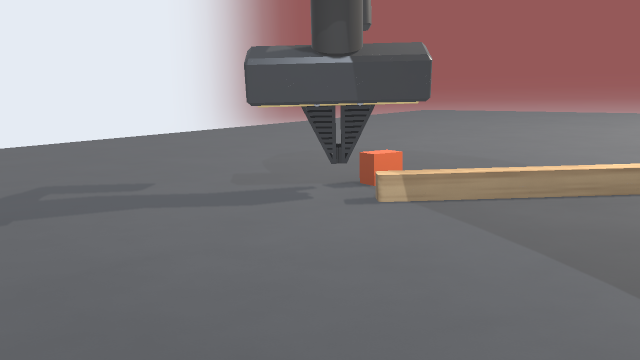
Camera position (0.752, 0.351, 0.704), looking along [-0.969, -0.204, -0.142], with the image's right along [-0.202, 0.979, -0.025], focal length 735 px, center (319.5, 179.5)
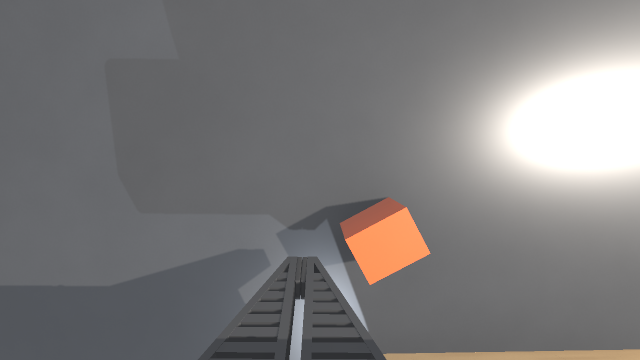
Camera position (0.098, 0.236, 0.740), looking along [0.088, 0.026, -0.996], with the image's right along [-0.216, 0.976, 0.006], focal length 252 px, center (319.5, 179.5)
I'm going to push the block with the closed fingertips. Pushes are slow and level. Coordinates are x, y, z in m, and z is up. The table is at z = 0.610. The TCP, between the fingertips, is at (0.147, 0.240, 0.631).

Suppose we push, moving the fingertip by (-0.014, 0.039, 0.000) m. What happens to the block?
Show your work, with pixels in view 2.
The push goes from (302, 265) to (393, 253).
In view 2, it goes mostly right.
The center of mass is at (380, 236). Projected to the push's height, it's at (384, 242).
The push's line passes below the center of mass.
Pushing right, below the center of mass, turns it counterclockwise.
Answer: It slides, and turns counterclockwise by about 35° (seen from above).

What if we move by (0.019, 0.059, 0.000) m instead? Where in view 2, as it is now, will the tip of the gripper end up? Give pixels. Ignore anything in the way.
(419, 330)

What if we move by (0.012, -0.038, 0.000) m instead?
(214, 272)

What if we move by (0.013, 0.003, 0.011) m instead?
(300, 307)

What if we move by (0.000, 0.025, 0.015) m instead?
(362, 294)

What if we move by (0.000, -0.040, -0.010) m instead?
(223, 239)
